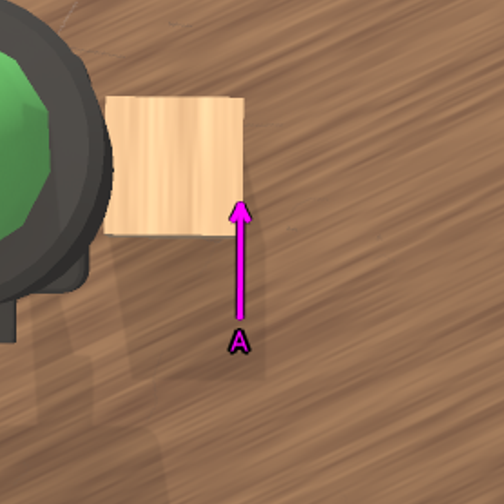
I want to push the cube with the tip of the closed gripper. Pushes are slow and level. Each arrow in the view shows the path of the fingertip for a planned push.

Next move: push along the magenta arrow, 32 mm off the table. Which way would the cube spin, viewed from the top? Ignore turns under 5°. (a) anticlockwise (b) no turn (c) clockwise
a

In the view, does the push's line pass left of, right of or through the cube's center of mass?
Right of it

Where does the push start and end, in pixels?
From (240, 317) to (240, 205)
